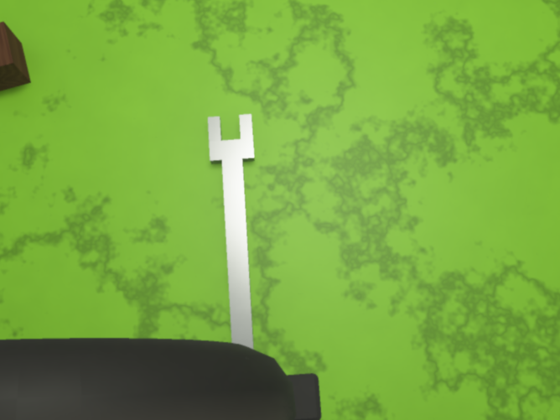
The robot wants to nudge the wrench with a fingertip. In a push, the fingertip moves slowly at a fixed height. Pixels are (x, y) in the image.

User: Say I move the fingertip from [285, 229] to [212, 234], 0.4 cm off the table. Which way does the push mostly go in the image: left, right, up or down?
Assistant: left

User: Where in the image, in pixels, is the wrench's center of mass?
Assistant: [236, 221]

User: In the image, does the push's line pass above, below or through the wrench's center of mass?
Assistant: Below it

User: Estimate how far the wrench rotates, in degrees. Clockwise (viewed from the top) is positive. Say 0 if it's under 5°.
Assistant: 19
